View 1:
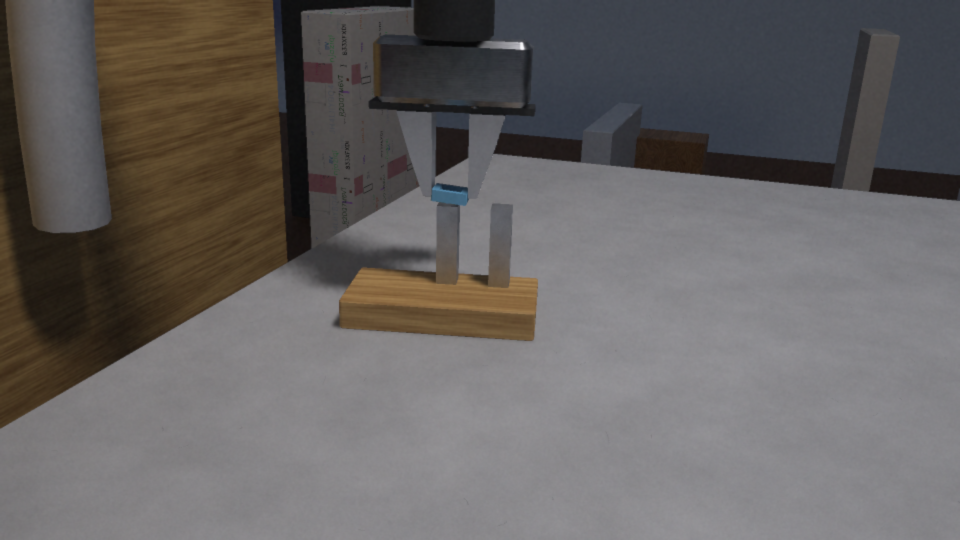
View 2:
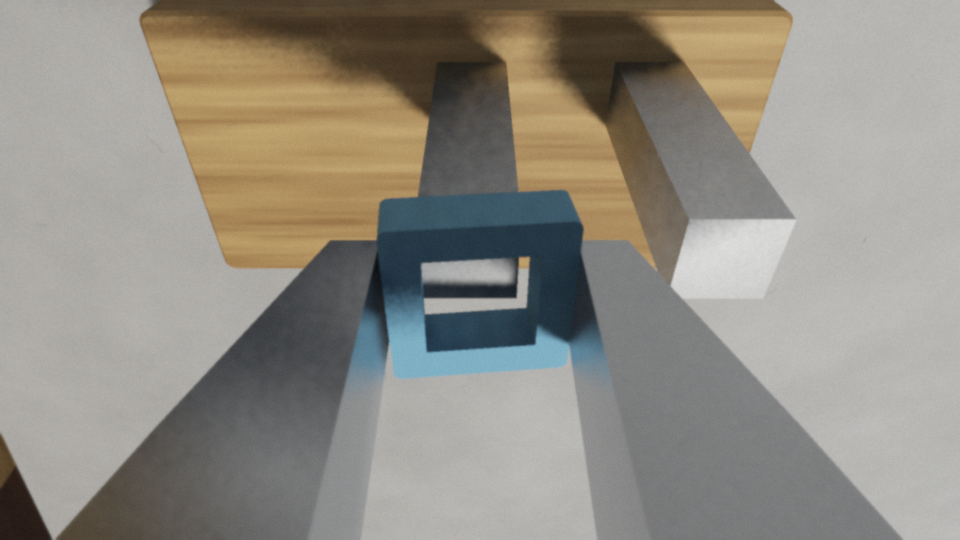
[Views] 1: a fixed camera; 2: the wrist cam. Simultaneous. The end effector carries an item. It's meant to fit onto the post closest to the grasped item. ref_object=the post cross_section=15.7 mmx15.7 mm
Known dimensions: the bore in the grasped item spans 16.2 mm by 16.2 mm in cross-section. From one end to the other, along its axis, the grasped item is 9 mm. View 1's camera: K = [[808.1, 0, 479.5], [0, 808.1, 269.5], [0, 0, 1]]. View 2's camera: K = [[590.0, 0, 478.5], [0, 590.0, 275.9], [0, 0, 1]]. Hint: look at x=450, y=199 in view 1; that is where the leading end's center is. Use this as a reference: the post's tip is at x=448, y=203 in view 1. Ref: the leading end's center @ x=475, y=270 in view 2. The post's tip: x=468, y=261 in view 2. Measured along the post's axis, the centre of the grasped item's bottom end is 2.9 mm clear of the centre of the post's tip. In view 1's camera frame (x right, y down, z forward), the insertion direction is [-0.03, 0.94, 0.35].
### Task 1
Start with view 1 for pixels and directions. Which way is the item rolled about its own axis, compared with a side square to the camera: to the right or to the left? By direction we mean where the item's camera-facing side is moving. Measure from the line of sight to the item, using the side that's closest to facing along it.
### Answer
Left

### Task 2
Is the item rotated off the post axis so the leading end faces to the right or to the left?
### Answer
Left

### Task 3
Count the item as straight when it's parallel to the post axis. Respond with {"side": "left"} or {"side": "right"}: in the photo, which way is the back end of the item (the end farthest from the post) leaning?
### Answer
{"side": "right"}

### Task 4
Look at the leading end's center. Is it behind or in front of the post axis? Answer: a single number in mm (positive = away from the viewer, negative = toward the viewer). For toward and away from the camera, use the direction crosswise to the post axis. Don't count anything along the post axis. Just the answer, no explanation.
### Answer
+0.5

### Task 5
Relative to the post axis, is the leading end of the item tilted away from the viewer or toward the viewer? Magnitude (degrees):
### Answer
2.4° toward

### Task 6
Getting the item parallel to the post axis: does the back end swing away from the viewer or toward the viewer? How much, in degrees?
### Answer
2.4° toward
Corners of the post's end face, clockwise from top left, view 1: x=439, y=200, x=460, y=201, x=457, y=207, x=436, y=205
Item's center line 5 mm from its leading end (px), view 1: x=451, y=193
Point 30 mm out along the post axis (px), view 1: x=449, y=164
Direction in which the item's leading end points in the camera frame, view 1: [-0.13, 0.94, 0.30]
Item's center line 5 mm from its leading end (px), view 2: x=478, y=290
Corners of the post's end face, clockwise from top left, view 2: x=414, y=219, x=521, y=219, x=516, y=298, x=421, y=298
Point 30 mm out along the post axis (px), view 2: x=464, y=422
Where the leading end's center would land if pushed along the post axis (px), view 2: x=475, y=258
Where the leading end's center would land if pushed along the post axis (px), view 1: x=450, y=203
